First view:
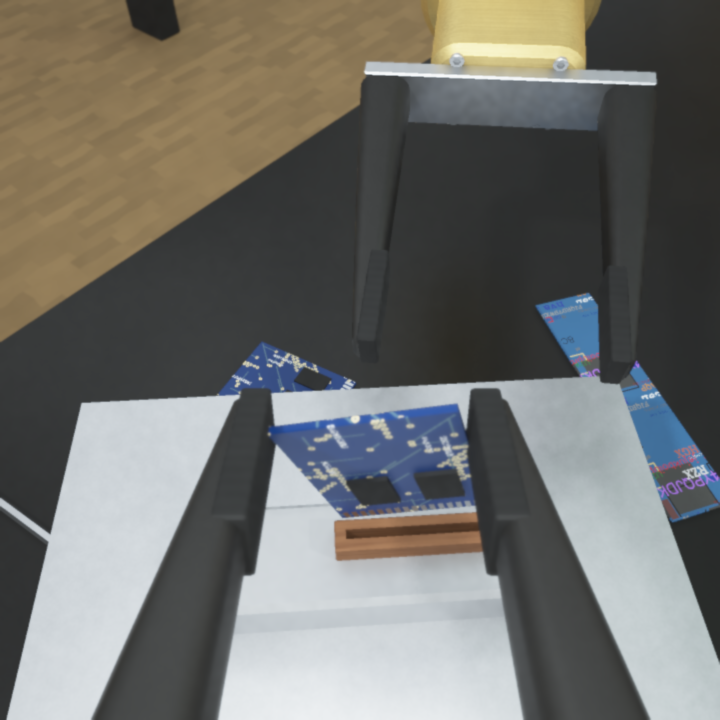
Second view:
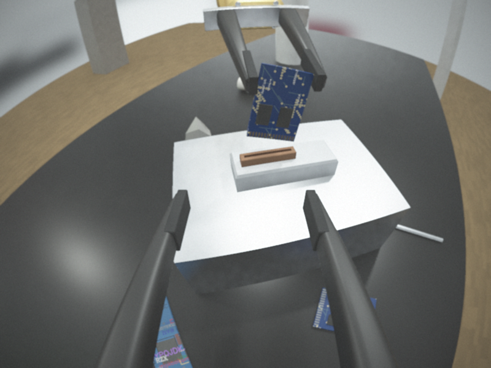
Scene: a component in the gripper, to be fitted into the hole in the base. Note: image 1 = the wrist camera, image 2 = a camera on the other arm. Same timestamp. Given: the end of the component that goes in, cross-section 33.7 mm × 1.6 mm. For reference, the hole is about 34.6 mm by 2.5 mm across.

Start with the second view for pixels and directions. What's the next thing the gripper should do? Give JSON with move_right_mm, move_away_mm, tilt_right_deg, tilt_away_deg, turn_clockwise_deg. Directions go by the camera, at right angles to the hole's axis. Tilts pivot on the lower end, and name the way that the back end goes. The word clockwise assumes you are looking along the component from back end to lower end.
{"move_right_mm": -1.4, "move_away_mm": -0.5, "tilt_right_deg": -12, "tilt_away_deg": -11, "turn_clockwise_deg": -4}
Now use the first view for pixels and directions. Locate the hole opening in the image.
[416, 530]
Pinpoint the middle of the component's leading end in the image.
[413, 508]
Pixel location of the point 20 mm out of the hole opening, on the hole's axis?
[421, 491]
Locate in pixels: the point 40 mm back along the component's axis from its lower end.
[372, 439]
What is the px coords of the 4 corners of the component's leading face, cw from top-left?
[342, 511], [486, 498], [486, 504], [342, 518]
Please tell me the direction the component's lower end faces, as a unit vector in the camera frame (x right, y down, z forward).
[0.24, 0.49, 0.84]
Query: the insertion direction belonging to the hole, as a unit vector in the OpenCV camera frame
[0.00, 0.62, 0.78]
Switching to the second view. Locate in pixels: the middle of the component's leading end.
[270, 138]
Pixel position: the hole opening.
[268, 152]
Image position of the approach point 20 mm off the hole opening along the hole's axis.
[268, 129]
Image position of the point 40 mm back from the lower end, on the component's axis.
[285, 81]
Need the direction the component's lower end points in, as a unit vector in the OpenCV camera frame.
[-0.18, 0.79, 0.58]
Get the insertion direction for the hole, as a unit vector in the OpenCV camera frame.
[0.04, 0.69, 0.72]
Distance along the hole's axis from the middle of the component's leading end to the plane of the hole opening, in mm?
11.9 mm
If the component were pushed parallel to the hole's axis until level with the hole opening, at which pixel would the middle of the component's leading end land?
[270, 152]
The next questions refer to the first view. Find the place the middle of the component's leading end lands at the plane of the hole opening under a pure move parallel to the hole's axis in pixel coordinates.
[410, 530]
